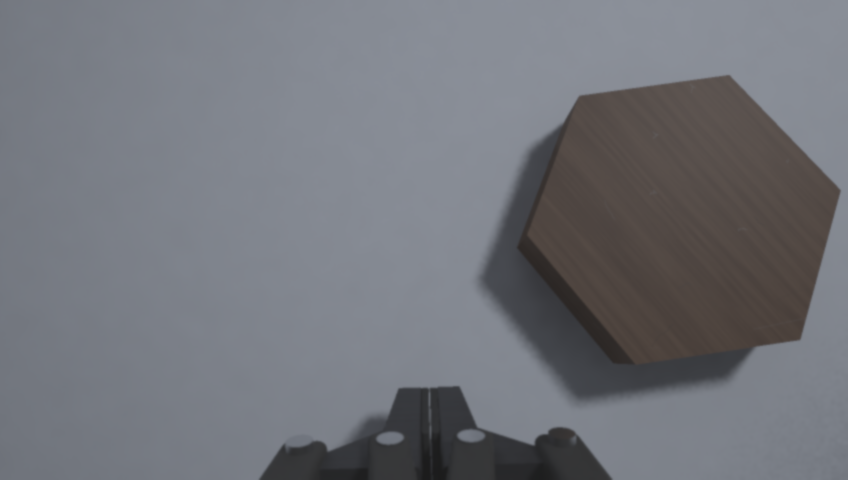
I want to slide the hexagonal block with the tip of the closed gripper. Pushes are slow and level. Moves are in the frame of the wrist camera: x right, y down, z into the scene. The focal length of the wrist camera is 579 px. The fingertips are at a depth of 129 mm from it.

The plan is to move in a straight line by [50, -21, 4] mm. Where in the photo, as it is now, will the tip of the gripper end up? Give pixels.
[649, 324]

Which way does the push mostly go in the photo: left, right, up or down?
right

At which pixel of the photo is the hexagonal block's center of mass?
[670, 220]

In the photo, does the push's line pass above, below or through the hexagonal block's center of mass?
Below it

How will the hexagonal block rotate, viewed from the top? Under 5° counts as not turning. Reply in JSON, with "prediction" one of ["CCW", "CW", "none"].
{"prediction": "CCW"}

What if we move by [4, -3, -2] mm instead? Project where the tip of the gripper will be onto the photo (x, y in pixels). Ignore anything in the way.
[450, 412]

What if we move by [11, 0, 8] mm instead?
[476, 412]
